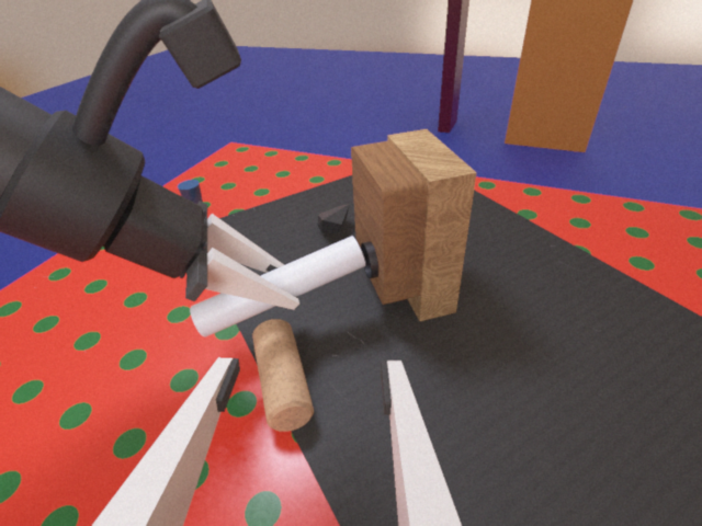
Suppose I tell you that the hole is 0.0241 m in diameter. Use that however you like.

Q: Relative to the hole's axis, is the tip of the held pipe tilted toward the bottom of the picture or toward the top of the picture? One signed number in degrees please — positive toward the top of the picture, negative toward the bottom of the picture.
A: 11.6
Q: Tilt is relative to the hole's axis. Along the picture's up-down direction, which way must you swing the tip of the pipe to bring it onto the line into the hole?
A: Downward
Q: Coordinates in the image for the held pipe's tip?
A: (358, 251)
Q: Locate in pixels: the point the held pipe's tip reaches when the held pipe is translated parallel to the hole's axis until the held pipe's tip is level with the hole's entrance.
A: (365, 249)
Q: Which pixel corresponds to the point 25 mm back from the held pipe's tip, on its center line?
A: (325, 265)
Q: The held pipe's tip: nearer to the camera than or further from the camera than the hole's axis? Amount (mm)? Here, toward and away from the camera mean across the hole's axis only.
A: Hard to tell from this view: somewhere between 18 mm nearer and 2 mm nearer. I'd look again from closer, or from another side.
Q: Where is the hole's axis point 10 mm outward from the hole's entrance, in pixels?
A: (352, 263)
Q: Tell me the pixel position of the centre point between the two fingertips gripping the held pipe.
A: (293, 289)
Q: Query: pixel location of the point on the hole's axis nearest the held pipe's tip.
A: (358, 262)
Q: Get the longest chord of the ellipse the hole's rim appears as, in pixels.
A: 33
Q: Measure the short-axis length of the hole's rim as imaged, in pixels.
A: 7
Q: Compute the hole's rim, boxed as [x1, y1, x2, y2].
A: [361, 244, 370, 277]
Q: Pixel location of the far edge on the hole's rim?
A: (362, 261)
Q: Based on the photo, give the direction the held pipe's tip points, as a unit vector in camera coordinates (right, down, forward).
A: [0.91, -0.40, 0.12]
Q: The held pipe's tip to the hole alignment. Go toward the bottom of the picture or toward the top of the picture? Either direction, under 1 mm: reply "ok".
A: down
